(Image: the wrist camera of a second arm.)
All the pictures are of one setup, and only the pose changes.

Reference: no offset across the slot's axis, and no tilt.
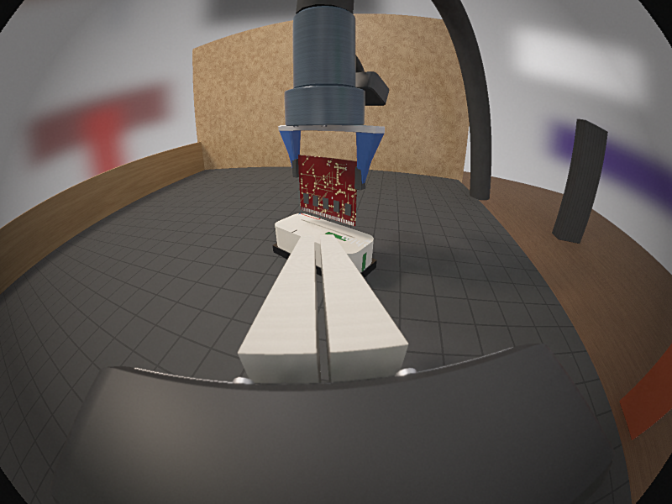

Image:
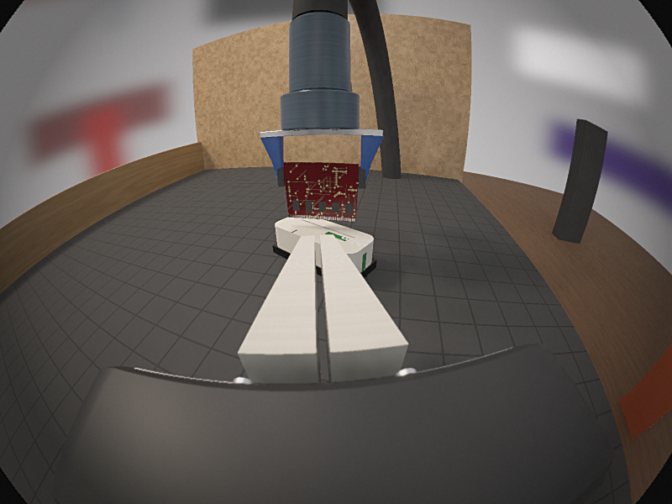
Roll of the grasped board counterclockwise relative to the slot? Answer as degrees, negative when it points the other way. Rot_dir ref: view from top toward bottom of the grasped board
+31

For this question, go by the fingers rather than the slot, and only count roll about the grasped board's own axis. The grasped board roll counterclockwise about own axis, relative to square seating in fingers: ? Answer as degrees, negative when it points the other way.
0

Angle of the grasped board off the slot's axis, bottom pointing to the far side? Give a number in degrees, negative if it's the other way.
+7

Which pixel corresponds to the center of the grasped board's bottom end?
(321, 219)

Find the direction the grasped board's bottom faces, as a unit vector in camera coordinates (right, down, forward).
[0.01, 0.79, 0.61]

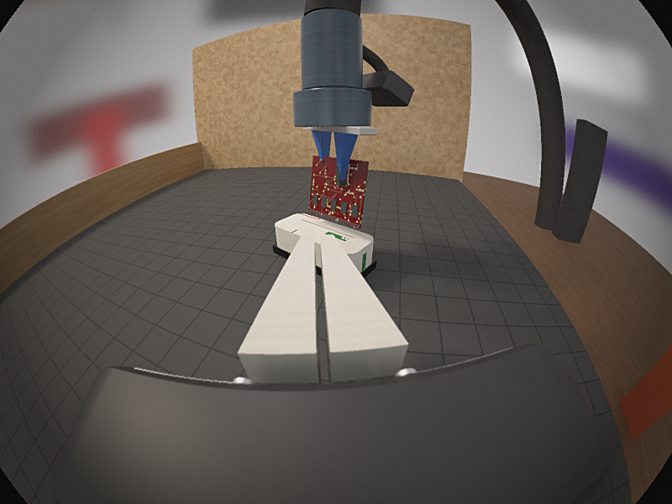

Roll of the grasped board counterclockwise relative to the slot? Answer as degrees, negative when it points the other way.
-7

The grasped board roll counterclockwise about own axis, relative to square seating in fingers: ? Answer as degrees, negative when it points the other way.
+16

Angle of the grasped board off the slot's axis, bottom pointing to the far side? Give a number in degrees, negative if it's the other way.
-8

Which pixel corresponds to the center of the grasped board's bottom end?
(332, 219)

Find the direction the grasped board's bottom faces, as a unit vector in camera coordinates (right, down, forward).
[-0.09, 0.92, 0.38]
